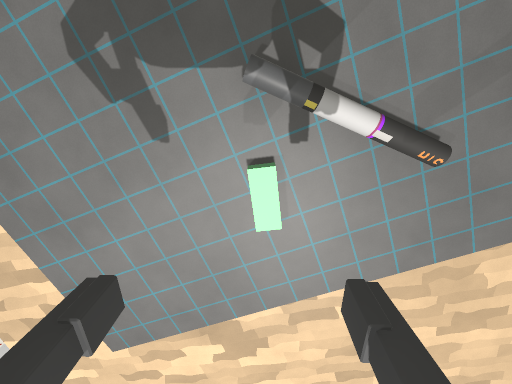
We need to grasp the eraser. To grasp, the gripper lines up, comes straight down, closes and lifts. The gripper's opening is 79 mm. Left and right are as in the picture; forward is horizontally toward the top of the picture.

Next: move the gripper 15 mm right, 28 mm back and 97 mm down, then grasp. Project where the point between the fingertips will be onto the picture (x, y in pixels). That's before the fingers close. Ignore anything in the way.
[266, 227]

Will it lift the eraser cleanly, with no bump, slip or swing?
Yes.

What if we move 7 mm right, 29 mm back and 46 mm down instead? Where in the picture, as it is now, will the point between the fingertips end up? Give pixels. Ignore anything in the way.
[255, 270]
